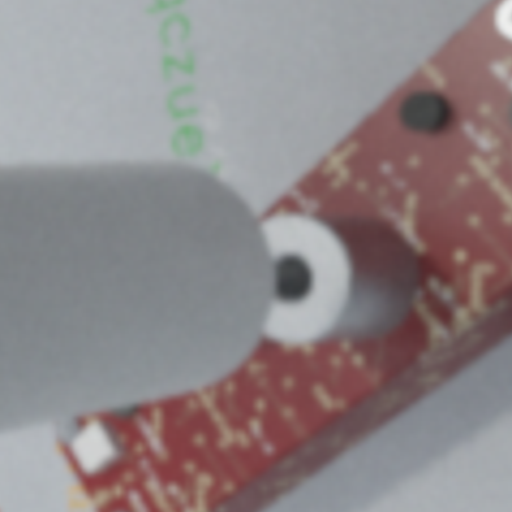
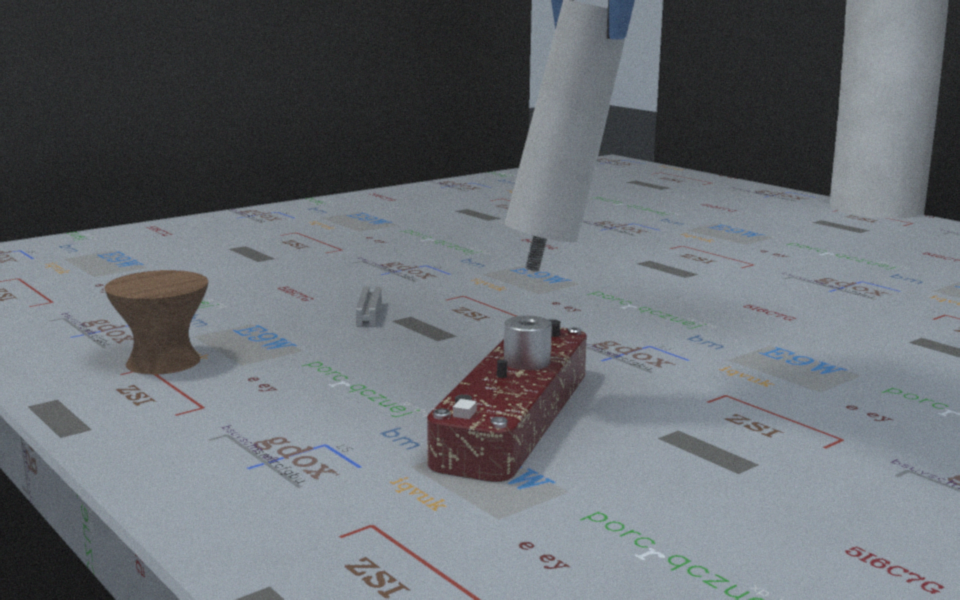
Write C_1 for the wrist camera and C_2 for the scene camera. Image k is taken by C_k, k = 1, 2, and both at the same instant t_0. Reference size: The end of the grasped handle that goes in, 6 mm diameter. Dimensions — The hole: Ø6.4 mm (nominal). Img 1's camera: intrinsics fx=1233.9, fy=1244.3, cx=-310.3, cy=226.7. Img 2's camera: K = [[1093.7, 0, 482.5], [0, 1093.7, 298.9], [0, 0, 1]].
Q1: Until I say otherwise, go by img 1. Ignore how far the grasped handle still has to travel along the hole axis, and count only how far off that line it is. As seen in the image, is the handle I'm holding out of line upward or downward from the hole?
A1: upward

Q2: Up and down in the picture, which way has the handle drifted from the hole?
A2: Up

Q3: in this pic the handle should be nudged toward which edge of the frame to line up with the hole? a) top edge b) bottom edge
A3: b

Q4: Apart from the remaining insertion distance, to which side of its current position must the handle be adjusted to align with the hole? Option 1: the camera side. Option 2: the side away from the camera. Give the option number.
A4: 2

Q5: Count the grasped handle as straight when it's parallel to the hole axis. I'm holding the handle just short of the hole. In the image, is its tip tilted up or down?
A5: Up

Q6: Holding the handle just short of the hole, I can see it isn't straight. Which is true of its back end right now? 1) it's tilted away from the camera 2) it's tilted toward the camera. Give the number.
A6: 2
